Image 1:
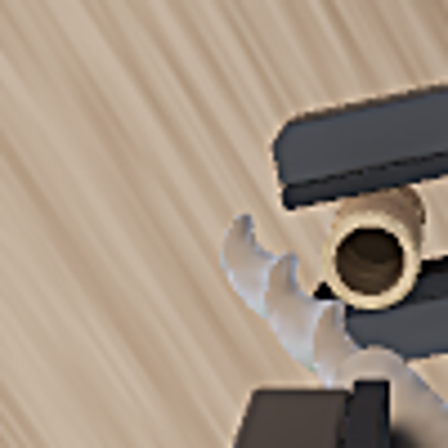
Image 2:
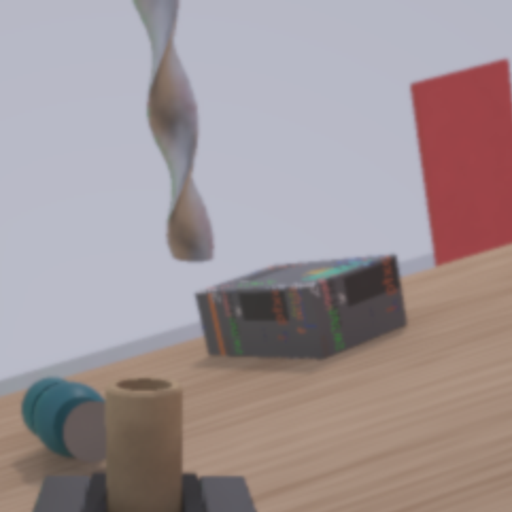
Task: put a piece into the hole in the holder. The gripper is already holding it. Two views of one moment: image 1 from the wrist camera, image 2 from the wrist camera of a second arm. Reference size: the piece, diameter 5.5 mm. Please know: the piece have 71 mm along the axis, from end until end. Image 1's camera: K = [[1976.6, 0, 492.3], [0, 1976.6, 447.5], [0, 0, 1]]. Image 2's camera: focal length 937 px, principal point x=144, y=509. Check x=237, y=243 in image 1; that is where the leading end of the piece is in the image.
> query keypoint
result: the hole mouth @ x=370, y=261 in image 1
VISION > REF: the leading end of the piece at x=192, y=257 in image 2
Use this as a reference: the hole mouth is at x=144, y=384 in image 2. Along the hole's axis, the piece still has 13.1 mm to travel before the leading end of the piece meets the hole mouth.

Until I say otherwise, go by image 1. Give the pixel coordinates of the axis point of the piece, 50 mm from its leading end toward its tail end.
x=420, y=439

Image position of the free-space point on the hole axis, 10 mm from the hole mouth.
x=364, y=280

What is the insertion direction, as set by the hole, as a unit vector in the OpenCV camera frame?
[-0.01, -0.25, 0.97]

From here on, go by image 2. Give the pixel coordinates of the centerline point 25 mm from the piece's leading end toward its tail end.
x=160, y=26

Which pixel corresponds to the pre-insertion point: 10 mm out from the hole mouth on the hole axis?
x=143, y=294

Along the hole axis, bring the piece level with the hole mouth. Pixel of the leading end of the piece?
x=191, y=367

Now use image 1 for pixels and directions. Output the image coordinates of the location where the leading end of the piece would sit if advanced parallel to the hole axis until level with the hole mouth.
x=253, y=221

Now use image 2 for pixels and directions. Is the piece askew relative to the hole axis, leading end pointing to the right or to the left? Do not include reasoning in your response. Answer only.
Right

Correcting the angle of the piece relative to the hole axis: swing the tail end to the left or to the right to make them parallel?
Right

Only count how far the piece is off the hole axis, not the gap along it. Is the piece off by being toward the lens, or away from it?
Away from the lens, 10 mm.

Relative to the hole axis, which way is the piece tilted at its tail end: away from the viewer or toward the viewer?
Toward

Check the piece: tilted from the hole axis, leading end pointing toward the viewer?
No

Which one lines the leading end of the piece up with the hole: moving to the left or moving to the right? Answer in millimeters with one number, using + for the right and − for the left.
-6

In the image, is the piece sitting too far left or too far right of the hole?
Right

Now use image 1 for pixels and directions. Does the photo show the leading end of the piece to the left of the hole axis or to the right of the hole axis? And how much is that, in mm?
Left, 10 mm

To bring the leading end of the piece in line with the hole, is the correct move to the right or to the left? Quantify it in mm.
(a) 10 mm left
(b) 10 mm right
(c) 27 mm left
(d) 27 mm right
b
